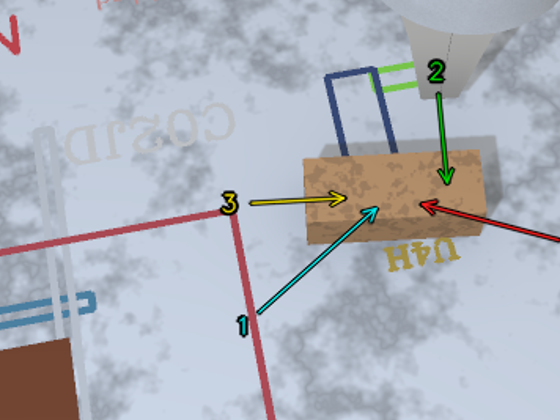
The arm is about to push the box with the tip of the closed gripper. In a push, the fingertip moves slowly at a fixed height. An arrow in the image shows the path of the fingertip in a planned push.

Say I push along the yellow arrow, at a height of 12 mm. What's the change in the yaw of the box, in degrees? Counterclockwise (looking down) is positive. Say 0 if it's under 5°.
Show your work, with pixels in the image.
The push goes from (251, 203) to (343, 198).
In the image, it goes mostly right.
The center of mass is at (392, 197).
The push's line passes through the center of mass.
Pushing right, through the center of mass, slides it with almost no turn.
Answer: 0
